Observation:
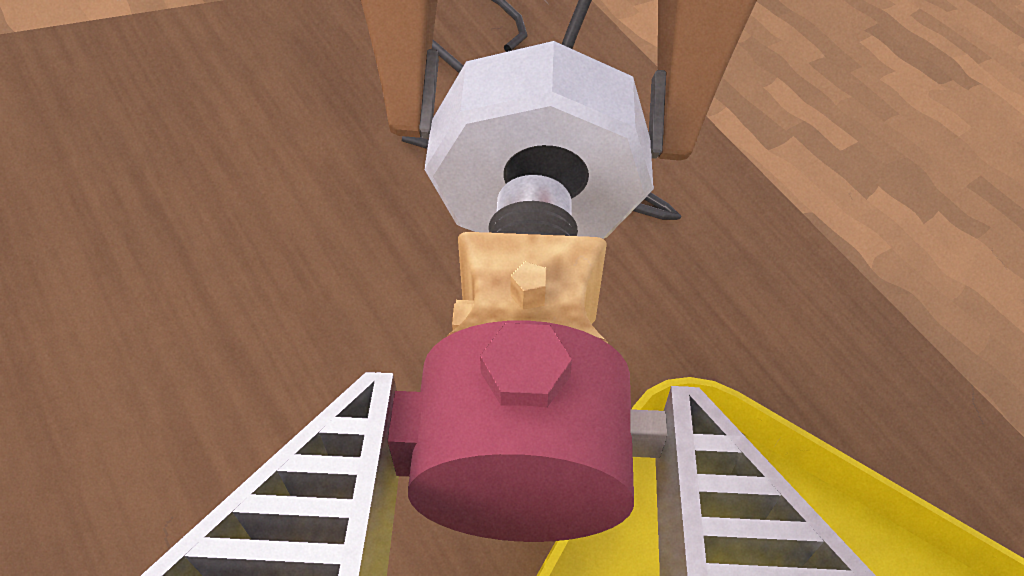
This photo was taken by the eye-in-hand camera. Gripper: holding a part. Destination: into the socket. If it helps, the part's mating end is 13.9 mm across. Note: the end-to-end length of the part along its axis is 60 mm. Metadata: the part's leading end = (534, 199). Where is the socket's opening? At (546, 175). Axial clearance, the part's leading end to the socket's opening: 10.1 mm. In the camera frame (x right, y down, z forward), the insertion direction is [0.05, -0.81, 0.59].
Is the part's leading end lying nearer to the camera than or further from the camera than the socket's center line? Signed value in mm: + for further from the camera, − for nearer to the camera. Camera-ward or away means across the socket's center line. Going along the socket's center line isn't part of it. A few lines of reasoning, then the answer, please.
Tip at (534, 199), socket at (546, 175)
Gap along the axis ≈ 10.1 mm
Pushed straight in, it lands at (536, 160)
Its miss has a component of 15.3 px nearer to the camera
Scale that way ≈ 3.53 px/mm
Offset = 15.3 / 3.53 = 4.3 mm
Answer: -4.3
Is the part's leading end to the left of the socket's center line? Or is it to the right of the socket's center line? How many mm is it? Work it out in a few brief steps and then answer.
Tip at (534, 199), socket at (546, 175)
Gap along the axis ≈ 10.1 mm
Pushed straight in, it lands at (536, 160)
Its miss has a component of 10.4 px to the left
Scale that way ≈ 5.08 px/mm
Offset = 10.4 / 5.08 = 2.0 mm
Answer: left, 2.0 mm
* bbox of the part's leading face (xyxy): [499, 175, 569, 221]
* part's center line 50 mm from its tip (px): (523, 442)
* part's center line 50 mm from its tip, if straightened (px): (523, 442)
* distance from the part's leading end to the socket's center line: 4.8 mm
